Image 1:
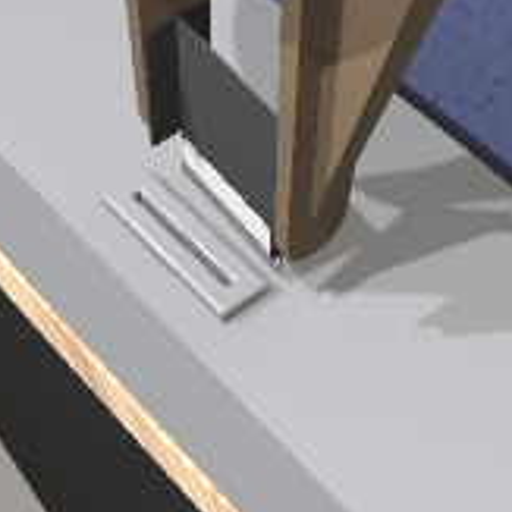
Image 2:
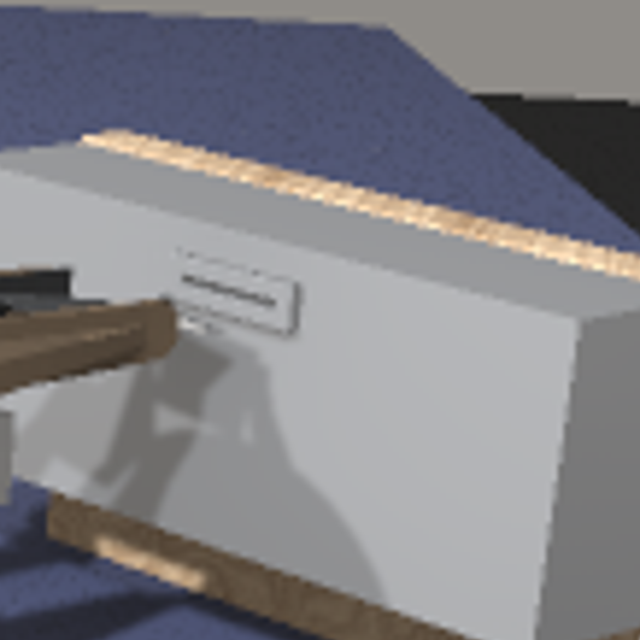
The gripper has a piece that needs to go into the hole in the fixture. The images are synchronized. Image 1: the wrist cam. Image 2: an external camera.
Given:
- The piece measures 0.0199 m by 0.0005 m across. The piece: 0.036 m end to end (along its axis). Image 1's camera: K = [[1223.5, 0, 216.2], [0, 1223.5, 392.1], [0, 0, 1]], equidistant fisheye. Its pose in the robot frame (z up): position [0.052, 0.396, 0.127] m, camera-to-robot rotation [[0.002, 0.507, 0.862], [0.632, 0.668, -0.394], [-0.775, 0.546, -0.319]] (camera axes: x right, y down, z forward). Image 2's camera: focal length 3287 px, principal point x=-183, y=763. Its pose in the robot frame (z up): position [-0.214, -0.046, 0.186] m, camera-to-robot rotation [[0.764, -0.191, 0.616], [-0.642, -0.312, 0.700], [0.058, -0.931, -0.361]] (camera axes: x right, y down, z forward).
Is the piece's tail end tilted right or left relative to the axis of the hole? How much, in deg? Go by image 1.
Right, 1°
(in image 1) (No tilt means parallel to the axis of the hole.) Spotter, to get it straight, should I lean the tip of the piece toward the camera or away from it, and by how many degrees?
Toward the camera, 13°
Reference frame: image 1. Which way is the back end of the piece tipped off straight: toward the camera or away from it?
The back end is tipped toward the camera.
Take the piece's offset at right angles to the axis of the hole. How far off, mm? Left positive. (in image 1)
-6.7 mm
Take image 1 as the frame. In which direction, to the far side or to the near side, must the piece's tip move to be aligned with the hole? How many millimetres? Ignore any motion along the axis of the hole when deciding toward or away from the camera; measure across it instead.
Far side, 0.8 mm
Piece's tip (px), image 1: x=230, y=222
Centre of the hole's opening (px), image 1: x=182, y=235
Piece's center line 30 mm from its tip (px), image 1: x=234, y=103
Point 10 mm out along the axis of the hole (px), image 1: x=178, y=187
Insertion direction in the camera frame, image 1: [0.02, 0.52, 0.85]
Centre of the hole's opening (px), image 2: x=226, y=292
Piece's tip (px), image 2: x=188, y=317
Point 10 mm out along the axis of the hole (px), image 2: x=185, y=299
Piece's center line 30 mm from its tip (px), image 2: x=41, y=307
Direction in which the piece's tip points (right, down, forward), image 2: [0.85, -0.02, 0.53]
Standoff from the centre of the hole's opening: 3.4 mm
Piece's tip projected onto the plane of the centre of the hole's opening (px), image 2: x=202, y=315
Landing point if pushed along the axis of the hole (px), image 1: x=231, y=238
